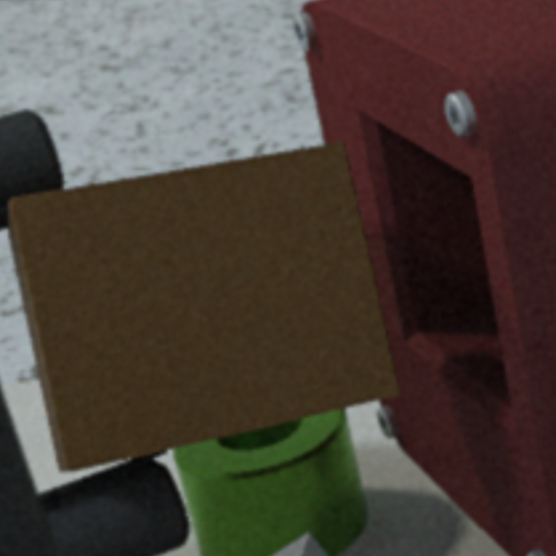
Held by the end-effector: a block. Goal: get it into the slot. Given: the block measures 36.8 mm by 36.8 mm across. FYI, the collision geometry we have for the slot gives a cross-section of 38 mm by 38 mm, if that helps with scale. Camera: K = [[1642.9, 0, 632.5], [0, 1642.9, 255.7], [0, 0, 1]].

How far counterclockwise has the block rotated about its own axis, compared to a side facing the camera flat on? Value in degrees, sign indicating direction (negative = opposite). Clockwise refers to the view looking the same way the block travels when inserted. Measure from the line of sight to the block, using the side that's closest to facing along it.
4

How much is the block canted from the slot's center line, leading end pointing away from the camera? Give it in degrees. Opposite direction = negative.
-3

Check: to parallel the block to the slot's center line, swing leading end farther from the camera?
yes

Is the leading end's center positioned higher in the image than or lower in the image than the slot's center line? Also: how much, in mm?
2 mm higher

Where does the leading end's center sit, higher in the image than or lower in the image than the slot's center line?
higher

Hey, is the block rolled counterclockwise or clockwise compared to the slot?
counterclockwise

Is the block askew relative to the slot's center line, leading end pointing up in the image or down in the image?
down

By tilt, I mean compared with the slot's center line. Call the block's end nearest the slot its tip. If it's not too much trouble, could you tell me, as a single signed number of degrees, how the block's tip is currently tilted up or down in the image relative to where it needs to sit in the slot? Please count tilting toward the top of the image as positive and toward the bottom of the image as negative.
-7°
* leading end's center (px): [347, 281]
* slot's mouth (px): [434, 268]
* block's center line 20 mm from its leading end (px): [214, 308]
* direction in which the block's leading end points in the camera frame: [0.91, -0.19, 0.38]
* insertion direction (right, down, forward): [0.85, -0.31, 0.43]

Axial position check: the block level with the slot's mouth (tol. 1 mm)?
no
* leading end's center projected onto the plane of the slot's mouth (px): [426, 254]
